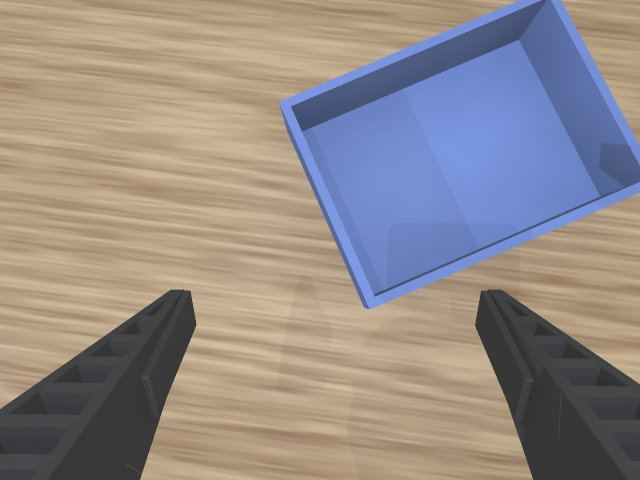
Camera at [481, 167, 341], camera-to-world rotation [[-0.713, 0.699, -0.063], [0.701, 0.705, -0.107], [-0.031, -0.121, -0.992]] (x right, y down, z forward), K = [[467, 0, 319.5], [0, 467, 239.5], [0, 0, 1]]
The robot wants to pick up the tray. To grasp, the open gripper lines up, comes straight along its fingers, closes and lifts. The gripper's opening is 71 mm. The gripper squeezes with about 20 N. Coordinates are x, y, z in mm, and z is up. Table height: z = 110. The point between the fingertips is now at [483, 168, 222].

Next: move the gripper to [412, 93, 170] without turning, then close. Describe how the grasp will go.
The fingers miss it, and close on air.

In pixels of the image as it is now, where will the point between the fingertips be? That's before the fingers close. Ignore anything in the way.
[326, 36]

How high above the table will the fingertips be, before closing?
60 mm

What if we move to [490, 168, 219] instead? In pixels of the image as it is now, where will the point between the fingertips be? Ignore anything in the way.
[315, 326]
